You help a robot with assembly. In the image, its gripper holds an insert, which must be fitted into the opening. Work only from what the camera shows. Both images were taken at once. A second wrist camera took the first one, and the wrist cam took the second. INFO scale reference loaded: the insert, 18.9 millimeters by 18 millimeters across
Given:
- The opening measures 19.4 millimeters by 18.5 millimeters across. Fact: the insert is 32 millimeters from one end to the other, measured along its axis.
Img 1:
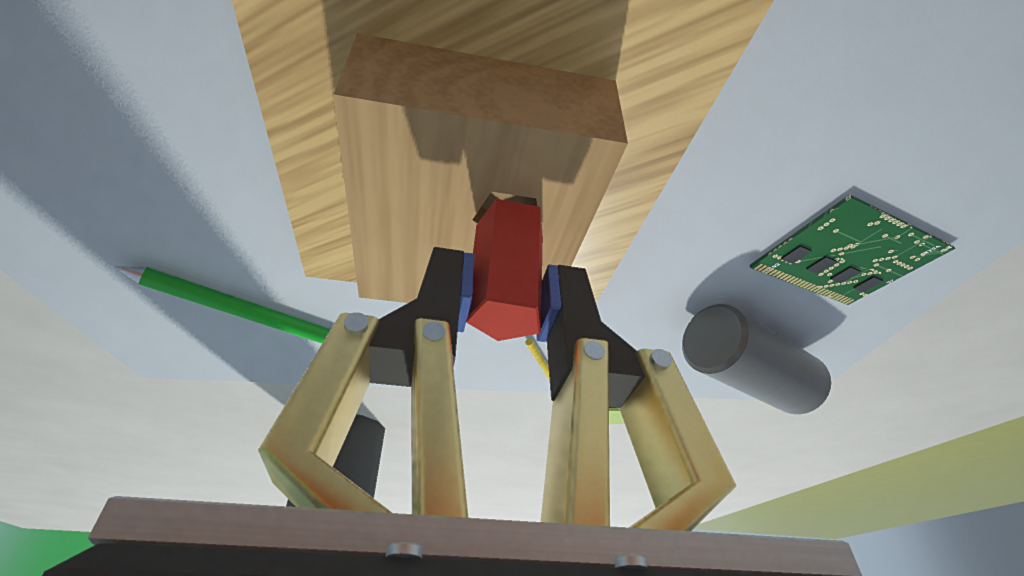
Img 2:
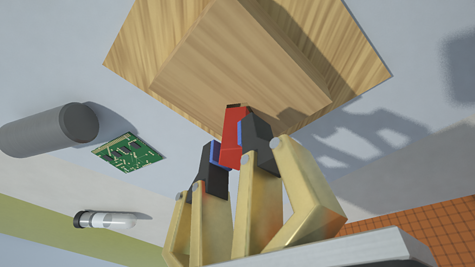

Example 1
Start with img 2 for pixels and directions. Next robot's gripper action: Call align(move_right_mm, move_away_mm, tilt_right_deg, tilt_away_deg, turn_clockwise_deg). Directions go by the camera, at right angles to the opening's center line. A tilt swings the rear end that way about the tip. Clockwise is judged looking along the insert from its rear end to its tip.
align(0.7, -0.9, -1, 2, -1)
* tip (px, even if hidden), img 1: (512, 222)
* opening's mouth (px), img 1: (508, 216)
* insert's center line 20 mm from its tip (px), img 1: (508, 280)
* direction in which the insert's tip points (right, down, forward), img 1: [0.06, -0.81, 0.58]
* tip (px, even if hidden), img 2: (238, 117)
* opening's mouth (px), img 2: (239, 114)
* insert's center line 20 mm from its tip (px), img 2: (236, 141)
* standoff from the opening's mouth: 1.9 mm
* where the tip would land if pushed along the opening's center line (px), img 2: (238, 115)
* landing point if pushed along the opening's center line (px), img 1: (512, 217)
